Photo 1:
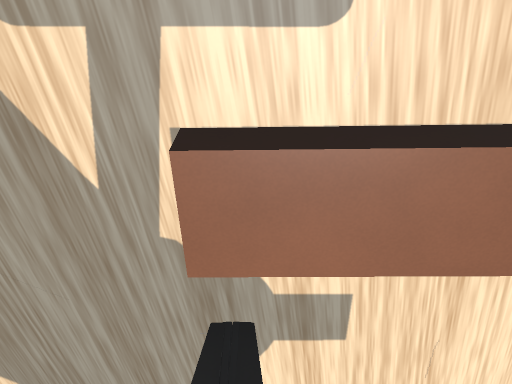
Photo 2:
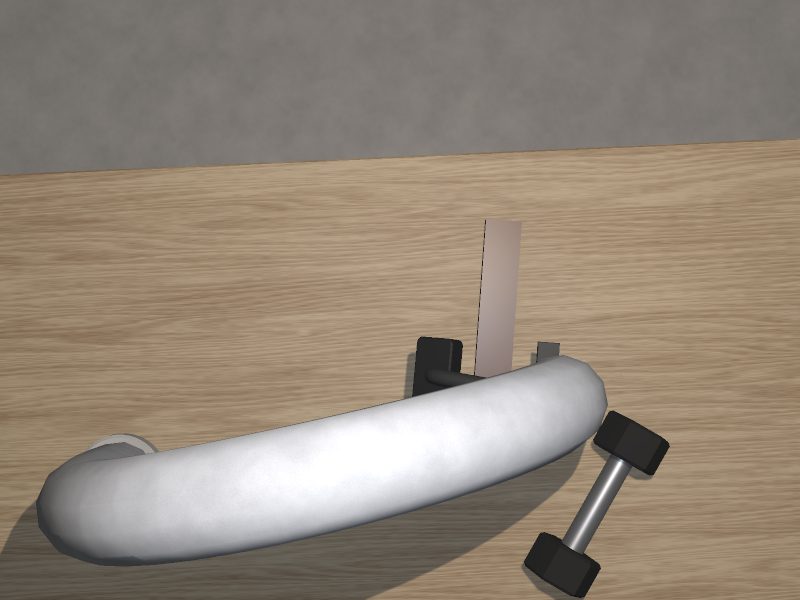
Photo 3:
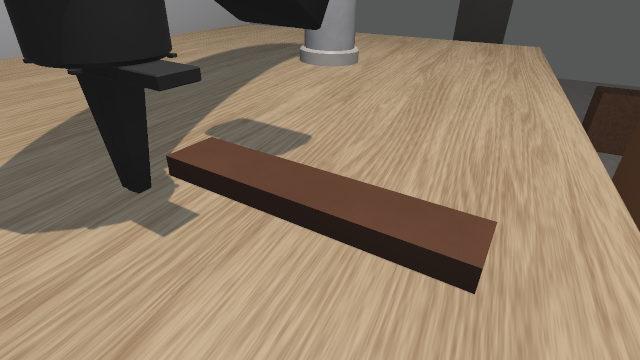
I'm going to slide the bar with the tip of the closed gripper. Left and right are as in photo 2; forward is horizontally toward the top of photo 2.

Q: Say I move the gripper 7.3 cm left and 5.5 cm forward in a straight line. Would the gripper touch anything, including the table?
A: Yes.
